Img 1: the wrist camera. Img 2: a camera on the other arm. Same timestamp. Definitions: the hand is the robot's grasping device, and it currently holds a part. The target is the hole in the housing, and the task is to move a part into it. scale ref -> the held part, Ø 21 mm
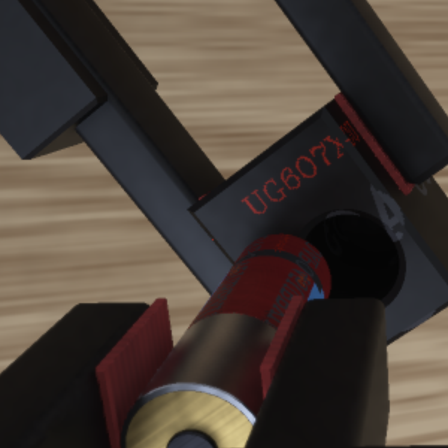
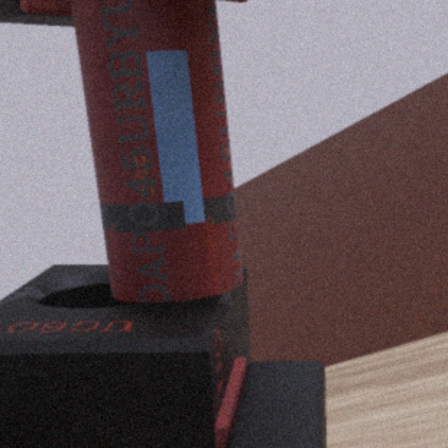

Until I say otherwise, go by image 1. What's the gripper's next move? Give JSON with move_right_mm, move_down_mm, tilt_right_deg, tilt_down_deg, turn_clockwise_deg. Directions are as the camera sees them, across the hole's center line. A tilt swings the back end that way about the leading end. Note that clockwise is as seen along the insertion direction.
{"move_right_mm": 14.4, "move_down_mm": -3.3, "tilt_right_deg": -4, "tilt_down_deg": 0, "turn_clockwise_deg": 0}
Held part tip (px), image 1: x=283, y=279
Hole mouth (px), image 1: x=348, y=264
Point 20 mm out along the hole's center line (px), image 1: x=330, y=298
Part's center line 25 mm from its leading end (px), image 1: x=259, y=324
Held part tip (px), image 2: x=178, y=289
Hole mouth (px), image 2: x=105, y=288
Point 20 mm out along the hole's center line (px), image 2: x=93, y=168
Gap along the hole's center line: 1.1 mm
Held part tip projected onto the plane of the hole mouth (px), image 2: x=179, y=296
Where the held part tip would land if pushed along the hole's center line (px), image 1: x=284, y=277
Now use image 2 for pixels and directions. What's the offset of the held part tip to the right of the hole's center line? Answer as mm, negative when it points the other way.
+11.8
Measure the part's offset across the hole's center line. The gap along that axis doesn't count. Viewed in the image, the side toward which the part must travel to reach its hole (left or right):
Left
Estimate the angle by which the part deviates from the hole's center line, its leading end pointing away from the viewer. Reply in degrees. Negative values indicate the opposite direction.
-3
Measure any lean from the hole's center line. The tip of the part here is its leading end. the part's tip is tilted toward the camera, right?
yes
